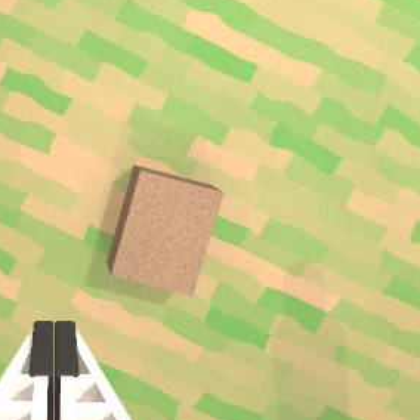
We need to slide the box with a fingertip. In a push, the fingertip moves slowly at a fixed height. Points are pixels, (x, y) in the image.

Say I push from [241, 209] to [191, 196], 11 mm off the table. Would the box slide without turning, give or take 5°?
No.
